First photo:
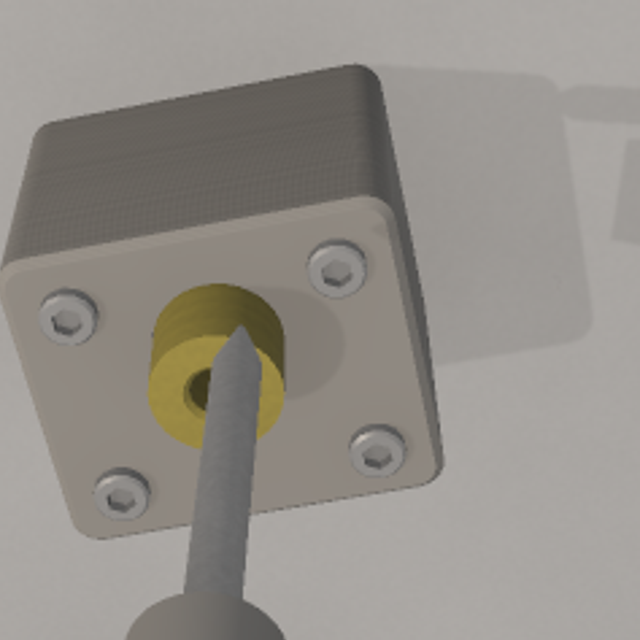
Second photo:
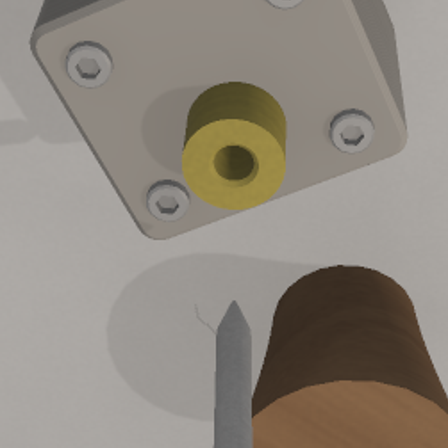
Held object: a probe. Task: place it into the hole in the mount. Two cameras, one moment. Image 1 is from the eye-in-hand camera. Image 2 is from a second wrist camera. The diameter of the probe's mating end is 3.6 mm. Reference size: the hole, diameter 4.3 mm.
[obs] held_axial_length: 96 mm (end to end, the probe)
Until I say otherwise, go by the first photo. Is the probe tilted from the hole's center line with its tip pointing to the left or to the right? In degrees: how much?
2° right
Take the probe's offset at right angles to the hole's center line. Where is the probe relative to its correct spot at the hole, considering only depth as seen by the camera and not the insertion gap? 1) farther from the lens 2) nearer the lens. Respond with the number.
2
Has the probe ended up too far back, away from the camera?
No
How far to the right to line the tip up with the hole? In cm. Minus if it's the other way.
-0.17
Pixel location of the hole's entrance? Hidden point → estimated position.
(216, 394)
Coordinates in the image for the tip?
(241, 328)
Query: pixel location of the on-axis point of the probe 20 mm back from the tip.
(224, 483)
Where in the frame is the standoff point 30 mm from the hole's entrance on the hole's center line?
(203, 631)
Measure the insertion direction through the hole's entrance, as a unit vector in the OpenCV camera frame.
[0.01, -0.51, 0.86]
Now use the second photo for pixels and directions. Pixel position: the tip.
(234, 302)
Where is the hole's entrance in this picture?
(233, 165)
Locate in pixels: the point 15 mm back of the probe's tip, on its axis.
(233, 391)
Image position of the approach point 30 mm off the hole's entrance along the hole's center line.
(220, 336)
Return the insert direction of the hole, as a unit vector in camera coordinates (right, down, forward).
[-0.01, -0.64, 0.77]
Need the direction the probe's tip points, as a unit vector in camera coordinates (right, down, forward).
[-0.04, -0.64, 0.77]
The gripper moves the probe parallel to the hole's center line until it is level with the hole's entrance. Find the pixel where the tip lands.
(237, 256)
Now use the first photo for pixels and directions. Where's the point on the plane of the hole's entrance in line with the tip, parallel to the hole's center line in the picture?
(243, 271)
